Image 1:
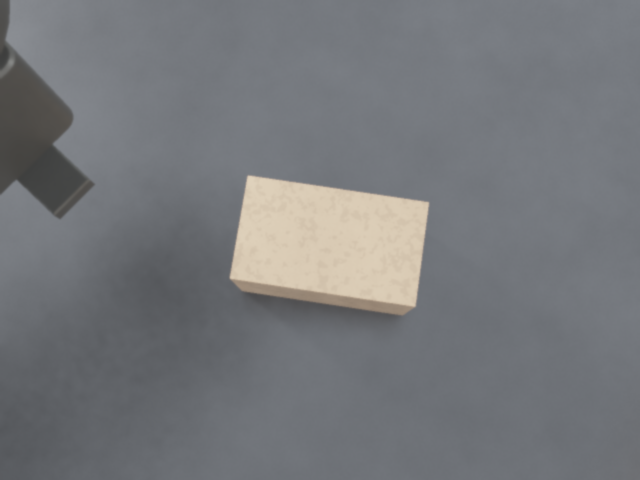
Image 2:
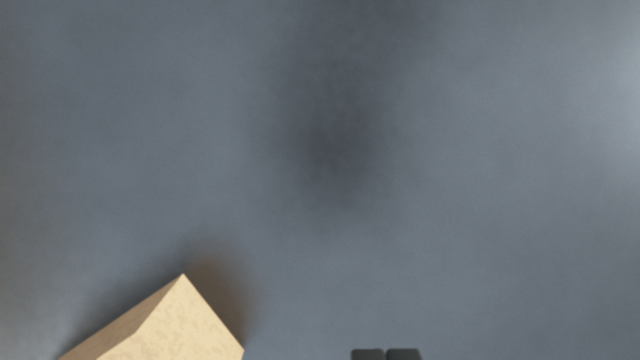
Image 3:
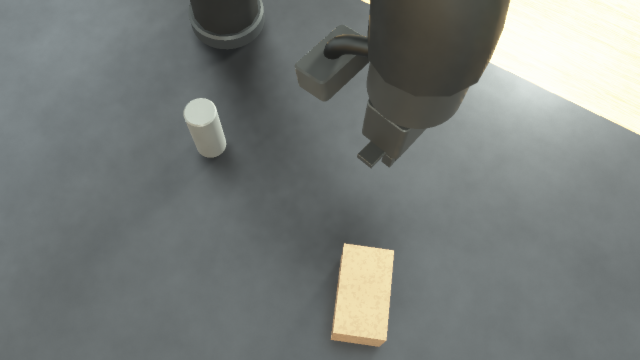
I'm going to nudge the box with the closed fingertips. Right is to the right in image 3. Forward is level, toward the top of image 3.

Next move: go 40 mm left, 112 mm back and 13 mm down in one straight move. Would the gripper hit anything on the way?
No
